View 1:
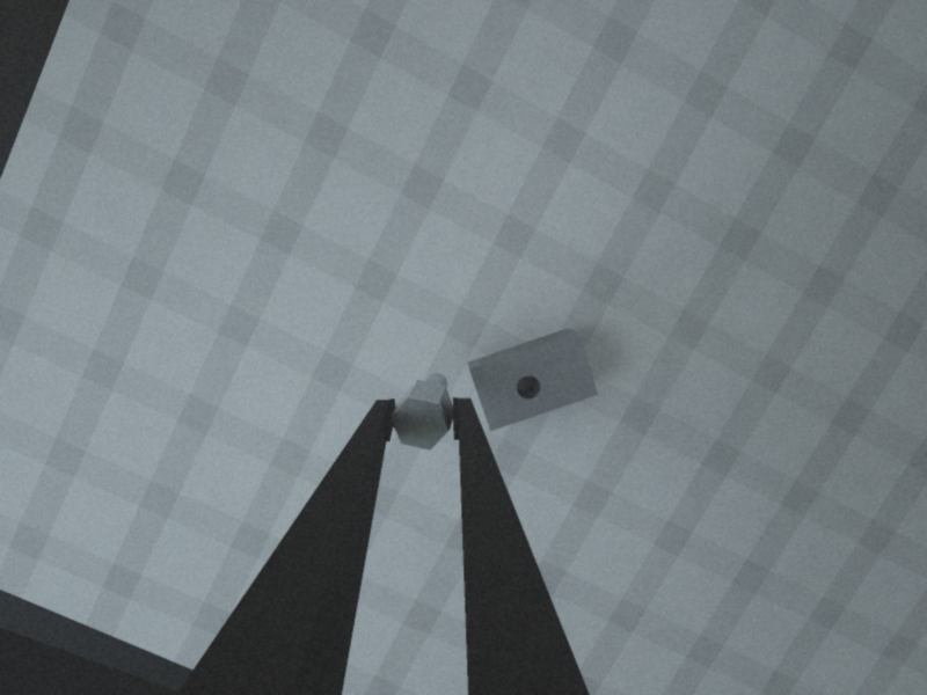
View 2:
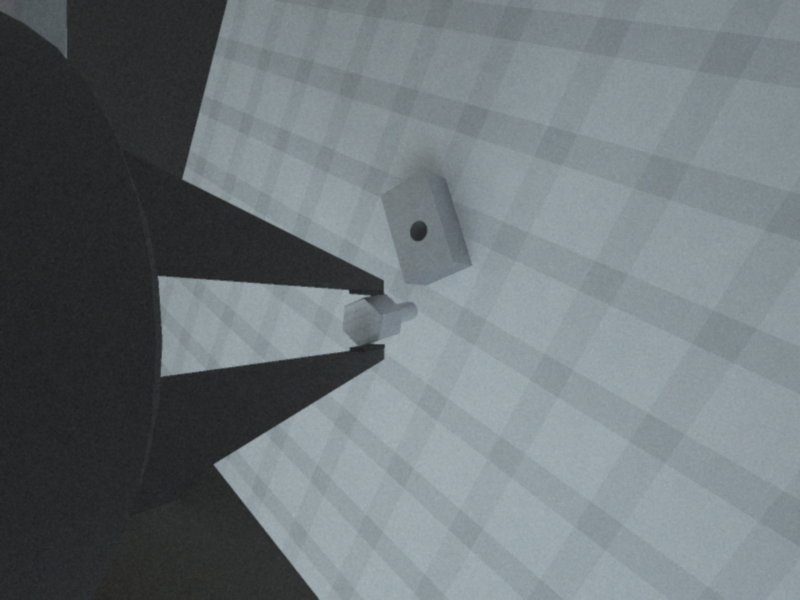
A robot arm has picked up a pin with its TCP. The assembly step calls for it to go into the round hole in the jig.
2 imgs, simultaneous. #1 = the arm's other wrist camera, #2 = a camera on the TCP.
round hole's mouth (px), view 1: [528, 387]
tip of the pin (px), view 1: [436, 383]
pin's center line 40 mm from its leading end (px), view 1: [420, 422]
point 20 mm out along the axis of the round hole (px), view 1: [537, 398]
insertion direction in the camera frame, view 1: [-0.03, -0.14, 0.99]
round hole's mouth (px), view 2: [418, 231]
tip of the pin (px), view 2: [409, 310]
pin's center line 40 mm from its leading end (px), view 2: [362, 322]
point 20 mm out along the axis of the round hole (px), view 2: [393, 224]
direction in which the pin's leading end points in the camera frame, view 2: [0.46, -0.11, 0.88]
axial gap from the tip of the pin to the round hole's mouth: 4 mm
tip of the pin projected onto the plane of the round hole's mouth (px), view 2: [413, 310]
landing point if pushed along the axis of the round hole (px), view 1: [437, 381]
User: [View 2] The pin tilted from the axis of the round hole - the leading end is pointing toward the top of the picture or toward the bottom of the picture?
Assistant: up
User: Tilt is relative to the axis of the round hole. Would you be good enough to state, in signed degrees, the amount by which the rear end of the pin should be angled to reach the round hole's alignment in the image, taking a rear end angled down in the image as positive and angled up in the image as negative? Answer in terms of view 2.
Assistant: -5°
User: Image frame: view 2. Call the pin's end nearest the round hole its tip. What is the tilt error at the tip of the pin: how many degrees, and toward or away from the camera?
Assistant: 9° away from the camera
